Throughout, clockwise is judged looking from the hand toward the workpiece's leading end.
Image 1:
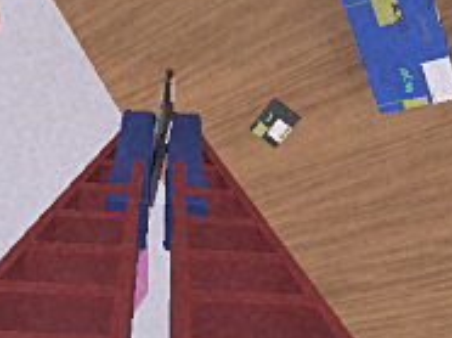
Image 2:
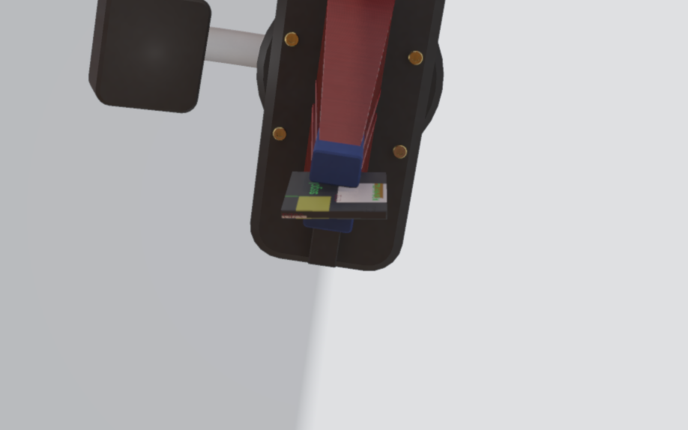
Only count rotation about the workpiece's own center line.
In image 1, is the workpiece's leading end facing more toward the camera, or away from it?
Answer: Away

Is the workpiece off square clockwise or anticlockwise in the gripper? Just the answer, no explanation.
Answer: Clockwise

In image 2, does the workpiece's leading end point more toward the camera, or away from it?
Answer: Toward

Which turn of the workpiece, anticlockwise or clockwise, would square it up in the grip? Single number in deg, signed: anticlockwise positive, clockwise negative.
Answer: 8
